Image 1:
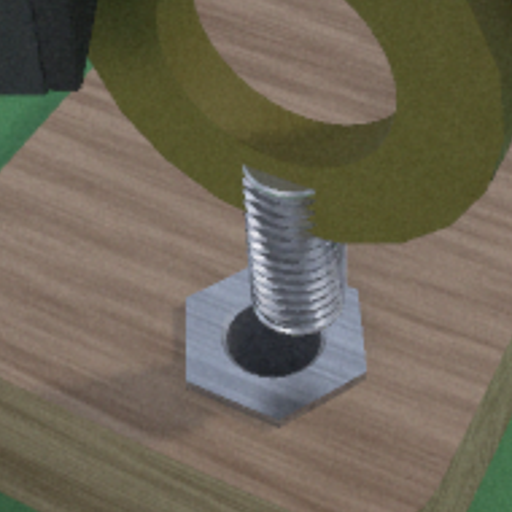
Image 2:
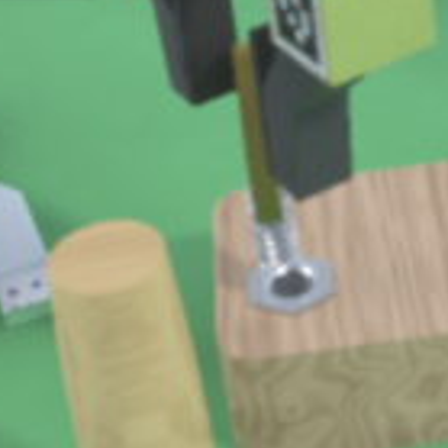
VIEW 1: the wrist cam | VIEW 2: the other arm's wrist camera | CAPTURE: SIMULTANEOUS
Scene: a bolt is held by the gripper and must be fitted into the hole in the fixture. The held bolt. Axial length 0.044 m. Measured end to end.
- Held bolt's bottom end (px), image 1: (298, 299)
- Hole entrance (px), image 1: (273, 334)
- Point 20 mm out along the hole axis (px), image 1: (268, 182)
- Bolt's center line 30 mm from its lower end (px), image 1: (287, 18)
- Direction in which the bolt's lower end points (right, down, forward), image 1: [0.03, 0.73, 0.68]
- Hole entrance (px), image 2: (290, 282)
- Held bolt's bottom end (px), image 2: (277, 256)
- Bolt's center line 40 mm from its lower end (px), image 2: (250, 73)
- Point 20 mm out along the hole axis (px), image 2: (278, 197)
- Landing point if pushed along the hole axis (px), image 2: (283, 294)
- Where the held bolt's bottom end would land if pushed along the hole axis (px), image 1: (299, 361)

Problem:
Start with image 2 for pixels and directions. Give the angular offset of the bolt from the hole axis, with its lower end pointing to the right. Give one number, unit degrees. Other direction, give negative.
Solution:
0

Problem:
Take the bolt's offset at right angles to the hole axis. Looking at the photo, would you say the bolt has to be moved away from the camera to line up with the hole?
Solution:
Yes

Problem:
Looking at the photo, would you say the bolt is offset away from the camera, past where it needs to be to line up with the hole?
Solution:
No

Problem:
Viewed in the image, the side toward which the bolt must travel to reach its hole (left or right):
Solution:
Right

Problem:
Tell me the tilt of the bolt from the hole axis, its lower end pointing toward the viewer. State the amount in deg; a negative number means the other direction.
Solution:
1

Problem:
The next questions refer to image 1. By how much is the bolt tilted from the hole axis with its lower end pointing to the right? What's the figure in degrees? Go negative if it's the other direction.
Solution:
1

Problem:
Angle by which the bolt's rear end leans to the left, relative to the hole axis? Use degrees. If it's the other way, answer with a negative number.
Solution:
1
